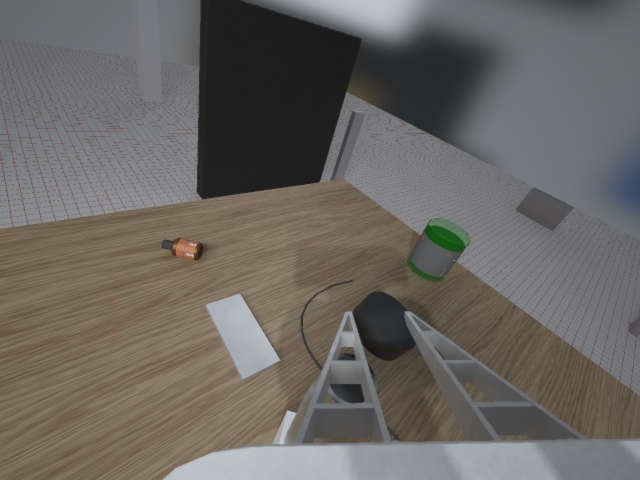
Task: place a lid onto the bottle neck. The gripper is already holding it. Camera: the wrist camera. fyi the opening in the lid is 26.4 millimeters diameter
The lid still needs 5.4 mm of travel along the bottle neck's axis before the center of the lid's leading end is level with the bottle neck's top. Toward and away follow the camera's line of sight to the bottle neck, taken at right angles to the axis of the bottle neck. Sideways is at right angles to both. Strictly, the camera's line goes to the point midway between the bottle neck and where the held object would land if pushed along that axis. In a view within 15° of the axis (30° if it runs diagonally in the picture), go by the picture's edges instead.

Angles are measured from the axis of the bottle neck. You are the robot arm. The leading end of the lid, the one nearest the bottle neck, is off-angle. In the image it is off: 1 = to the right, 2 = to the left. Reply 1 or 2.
2

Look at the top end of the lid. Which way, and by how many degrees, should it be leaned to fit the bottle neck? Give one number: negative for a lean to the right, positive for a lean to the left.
+15°

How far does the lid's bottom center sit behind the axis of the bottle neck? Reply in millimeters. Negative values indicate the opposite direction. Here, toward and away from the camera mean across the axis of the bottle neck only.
27.2

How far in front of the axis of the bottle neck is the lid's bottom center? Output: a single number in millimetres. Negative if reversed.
-27.2
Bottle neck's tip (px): (350, 378)
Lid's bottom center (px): (377, 330)
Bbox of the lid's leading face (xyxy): [351, 303, 401, 361]
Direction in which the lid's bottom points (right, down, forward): [-0.52, 0.66, 0.55]
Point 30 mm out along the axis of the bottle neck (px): (376, 338)
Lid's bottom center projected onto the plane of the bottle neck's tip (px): (373, 336)
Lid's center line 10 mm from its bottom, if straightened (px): (384, 317)
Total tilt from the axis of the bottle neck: 16°
